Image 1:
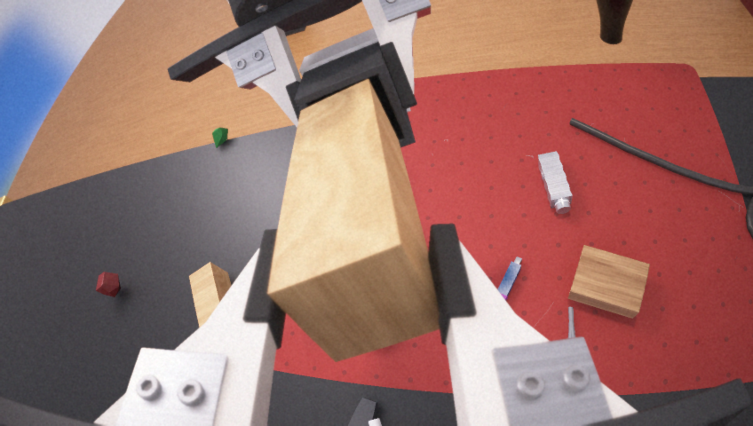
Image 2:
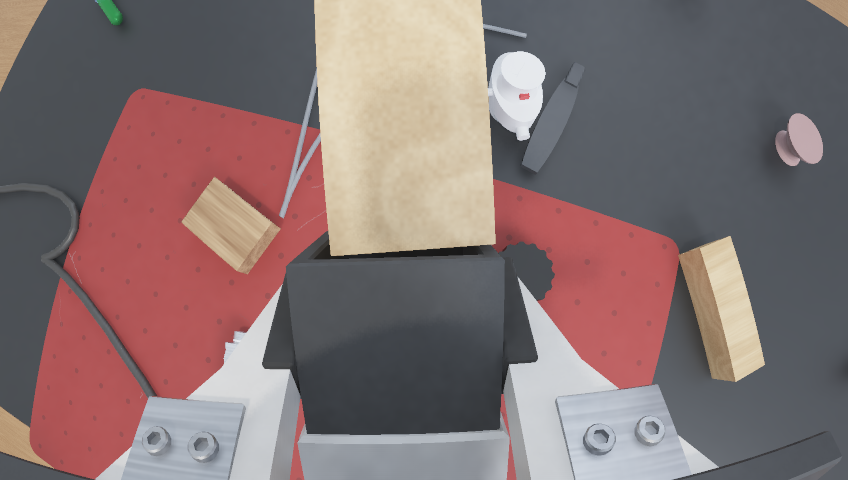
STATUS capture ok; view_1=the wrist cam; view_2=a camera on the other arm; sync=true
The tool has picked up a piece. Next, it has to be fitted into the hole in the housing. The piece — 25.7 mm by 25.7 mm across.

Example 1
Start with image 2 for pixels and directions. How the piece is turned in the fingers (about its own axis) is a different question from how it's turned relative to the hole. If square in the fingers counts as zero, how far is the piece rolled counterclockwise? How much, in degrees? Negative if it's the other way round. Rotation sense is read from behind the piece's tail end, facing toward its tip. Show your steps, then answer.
Across its tip, its midline runs from [340, 241] to [480, 231]
Square in the fingers, that would run from [348, 236] to [480, 236]
So it's rolled about 23° counterclockwise
Answer: 23
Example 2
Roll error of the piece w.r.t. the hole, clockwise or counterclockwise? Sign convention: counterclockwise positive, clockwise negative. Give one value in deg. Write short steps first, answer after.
Across its tip, its midline runs from [340, 241] to [480, 231]
Matched to the hole, that would run from [340, 240] to [481, 231]
So it's rolled about 2° counterclockwise
Answer: 2
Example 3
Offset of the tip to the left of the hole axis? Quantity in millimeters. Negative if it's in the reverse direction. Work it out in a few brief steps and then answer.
Tip at [410, 236], hole at [397, 241]
Gap along the axis ≈ 0.9 mm
Pushed straight in, it lands at [410, 241]
Its miss has a component of 13.3 px right
Scale that way ≈ 5.51 px/mm
Offset = 13.3 / 5.51 = 2.4 mm
Answer: -2.4
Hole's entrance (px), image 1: [356, 121]
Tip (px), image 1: [350, 125]
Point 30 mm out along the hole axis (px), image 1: [357, 165]
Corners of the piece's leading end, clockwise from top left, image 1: [300, 110], [368, 78], [398, 139], [334, 167]
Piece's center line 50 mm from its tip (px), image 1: [355, 209]
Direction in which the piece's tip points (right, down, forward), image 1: [-0.08, -0.60, 0.80]
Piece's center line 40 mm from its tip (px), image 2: [396, 17]
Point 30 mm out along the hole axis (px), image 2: [392, 75]
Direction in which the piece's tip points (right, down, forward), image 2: [0.06, 0.98, 0.18]
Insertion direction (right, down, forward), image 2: [0.03, 0.98, 0.17]
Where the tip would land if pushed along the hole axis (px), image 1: [350, 123]
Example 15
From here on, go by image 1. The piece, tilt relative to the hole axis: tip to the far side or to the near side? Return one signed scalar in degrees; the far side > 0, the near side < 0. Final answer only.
1
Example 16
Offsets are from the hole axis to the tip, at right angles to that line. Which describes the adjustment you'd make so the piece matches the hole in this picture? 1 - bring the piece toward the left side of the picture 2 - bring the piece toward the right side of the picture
2
